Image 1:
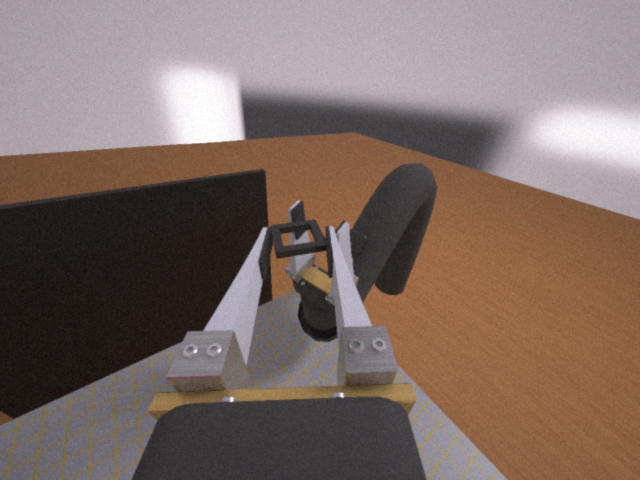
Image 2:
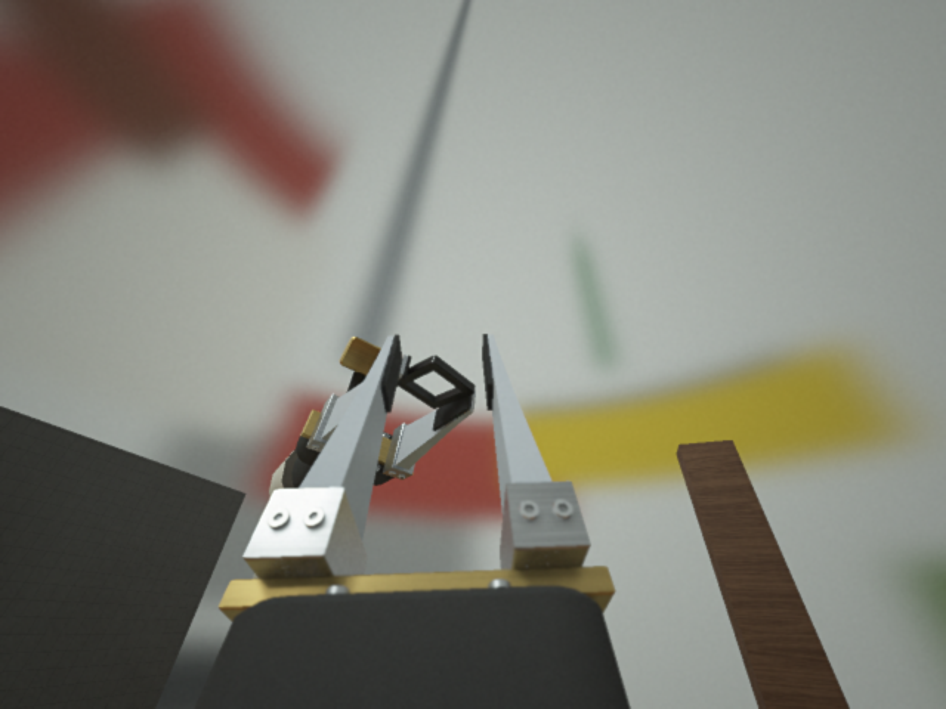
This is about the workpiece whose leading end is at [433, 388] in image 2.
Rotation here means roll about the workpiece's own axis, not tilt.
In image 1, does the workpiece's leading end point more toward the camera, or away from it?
away
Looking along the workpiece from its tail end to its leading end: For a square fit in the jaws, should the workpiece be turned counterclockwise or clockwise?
clockwise
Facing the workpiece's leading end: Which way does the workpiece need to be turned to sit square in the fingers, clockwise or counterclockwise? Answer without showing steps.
counterclockwise
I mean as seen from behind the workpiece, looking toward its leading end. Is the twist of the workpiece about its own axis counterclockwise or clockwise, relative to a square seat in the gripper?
counterclockwise
